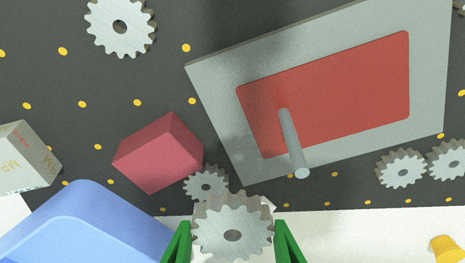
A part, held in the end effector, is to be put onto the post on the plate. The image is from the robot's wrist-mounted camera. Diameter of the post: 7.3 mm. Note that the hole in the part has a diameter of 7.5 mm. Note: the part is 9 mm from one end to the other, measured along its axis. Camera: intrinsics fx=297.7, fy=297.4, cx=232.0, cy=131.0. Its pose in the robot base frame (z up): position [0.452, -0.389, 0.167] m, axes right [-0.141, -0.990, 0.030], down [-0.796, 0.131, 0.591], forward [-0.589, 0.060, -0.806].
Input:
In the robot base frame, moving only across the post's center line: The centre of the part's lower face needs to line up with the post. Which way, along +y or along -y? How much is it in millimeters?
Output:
35.1 mm -y
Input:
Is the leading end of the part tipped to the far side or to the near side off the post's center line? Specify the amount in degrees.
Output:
6° to the far side
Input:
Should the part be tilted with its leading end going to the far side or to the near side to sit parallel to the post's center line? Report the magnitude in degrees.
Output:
6° to the near side
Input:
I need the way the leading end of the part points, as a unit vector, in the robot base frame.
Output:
[-0.10, -0.01, -0.99]
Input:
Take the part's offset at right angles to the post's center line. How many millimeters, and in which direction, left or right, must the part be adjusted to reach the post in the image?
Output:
35.1 mm, right
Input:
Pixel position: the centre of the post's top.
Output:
(302, 173)
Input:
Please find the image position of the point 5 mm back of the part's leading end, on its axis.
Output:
(232, 228)
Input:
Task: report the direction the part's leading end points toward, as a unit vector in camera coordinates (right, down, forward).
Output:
[-0.01, -0.51, 0.86]
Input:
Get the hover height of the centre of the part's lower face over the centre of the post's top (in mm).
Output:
22.0
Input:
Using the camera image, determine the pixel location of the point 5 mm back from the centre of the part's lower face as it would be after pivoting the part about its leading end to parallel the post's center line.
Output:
(232, 228)
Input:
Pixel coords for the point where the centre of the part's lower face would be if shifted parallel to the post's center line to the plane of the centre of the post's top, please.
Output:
(231, 182)
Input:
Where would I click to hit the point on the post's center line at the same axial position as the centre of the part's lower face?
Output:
(313, 209)
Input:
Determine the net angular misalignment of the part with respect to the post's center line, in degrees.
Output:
6
